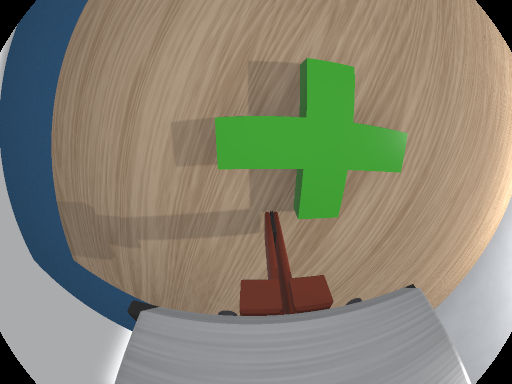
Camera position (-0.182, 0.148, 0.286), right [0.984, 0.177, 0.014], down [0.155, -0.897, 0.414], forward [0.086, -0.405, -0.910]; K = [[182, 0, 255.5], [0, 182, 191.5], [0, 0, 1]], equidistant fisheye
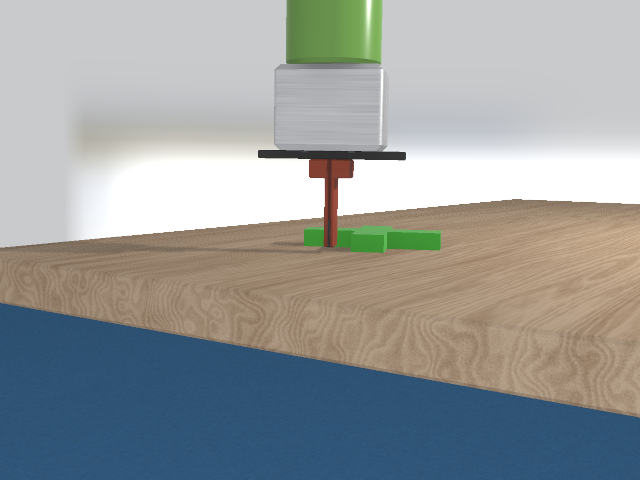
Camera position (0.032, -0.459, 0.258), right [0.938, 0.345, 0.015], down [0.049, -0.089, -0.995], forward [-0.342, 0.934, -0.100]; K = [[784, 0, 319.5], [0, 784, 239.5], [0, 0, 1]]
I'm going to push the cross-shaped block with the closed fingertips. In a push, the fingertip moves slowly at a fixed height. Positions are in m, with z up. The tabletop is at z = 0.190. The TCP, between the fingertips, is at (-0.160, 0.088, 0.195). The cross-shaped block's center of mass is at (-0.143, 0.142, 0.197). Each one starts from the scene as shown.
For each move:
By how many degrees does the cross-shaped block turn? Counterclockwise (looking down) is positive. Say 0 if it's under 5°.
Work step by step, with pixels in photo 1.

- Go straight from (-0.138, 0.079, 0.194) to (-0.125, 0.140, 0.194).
Center of mass: (324, 142)
Path: (300, 239) to (350, 153)
Looking along the push, its line passes 0.018 m right of the center of mass.
Pushing on the right turns it counterclockwise.
Answer: 28

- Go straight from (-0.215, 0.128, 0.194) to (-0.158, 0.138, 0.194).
Center of mass: (324, 142)
Path: (184, 145) to (294, 142)
Looking along the push, its line passes 0.001 m right of the center of mass.
That leaves almost no lever to turn it.
Answer: 0

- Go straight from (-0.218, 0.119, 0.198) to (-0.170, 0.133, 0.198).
Center of mass: (324, 142)
Path: (176, 162) to (271, 148)
The line of the push goes through the center of mass.
That leaves almost no lever to turn it.
Answer: 0

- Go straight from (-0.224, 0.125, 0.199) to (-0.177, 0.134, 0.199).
Center of mass: (324, 142)
Path: (166, 149) to (258, 145)
Looking along the push, its line passes 0.002 m right of the center of mass.
That leaves almost no lever to turn it.
Answer: 0

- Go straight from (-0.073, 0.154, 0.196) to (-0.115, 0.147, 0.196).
Center of mass: (324, 142)
Path: (413, 154) to (368, 147)
Looking along the push, its line passes 0.001 m left of the center of mass.
That leaves almost no lever to turn it.
Answer: 0

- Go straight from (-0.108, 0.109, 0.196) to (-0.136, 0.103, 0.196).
Center of mass: (324, 142)
Path: (356, 207) to (316, 209)
Looking along the push, its line passes 0.040 m left of the center of mass.
Pushing on the left turns it clockwise.
Answer: -16

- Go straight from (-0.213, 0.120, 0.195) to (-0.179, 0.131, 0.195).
Center of mass: (324, 142)
Path: (185, 160) to (253, 148)
Looking along the push, its line passes 0.001 m left of the center of mass.
That leaves almost no lever to turn it.
Answer: 0

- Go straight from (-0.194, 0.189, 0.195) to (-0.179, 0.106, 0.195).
Center of mass: (324, 142)
Path: (243, 35) to (245, 192)
Looking along the push, its line passes 0.041 m right of the center of mass.
Pushing on the right turns it counterclockwise.
Answer: 43
